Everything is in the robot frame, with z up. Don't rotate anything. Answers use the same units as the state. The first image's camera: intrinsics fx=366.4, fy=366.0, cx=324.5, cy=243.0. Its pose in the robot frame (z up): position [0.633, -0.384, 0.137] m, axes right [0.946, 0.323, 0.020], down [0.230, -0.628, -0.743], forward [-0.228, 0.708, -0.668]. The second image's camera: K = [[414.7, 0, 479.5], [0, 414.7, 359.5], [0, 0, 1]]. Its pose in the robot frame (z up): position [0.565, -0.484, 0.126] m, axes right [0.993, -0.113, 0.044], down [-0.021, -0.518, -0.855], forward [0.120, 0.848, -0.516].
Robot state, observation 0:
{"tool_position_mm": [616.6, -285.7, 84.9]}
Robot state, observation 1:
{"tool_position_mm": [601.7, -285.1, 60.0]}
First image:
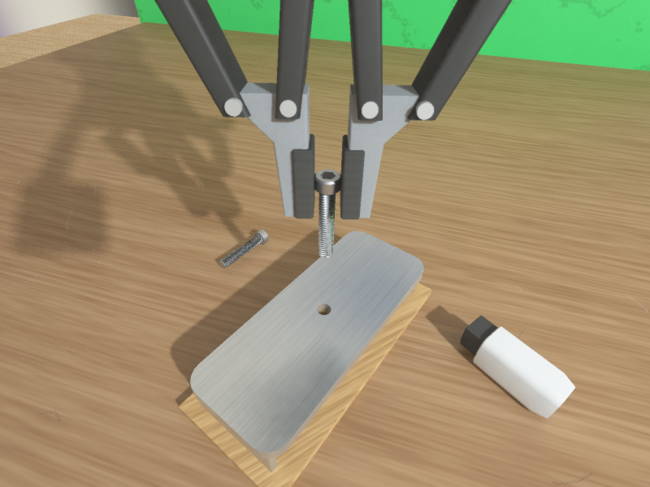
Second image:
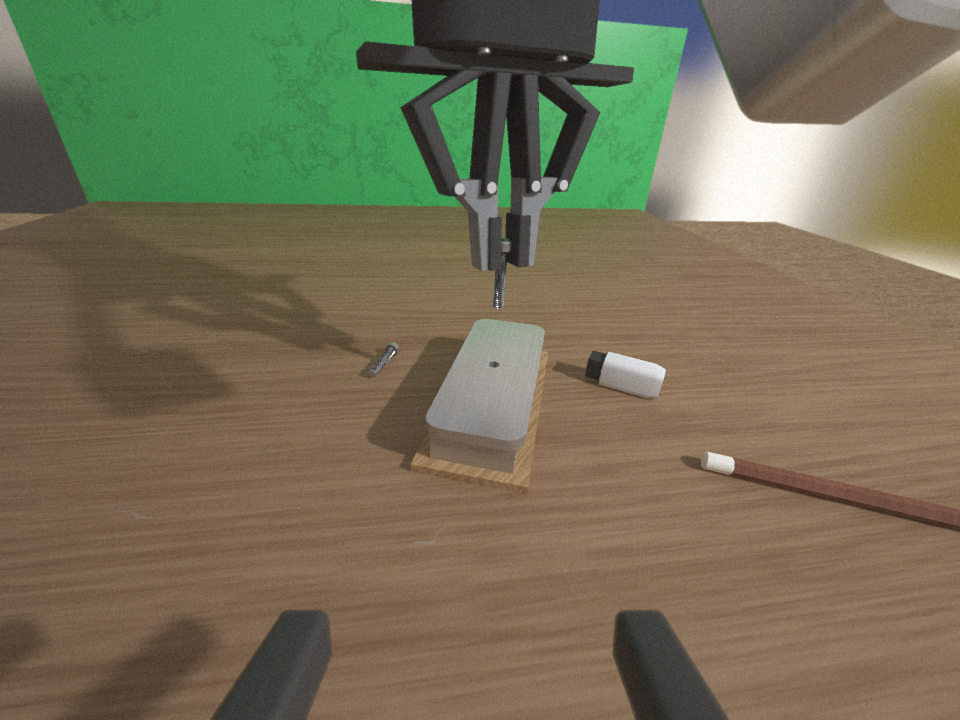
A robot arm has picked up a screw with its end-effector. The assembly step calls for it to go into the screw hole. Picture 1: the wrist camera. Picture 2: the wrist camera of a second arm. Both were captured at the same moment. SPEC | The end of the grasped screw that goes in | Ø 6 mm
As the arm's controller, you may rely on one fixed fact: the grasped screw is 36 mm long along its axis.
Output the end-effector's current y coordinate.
-285.1 mm
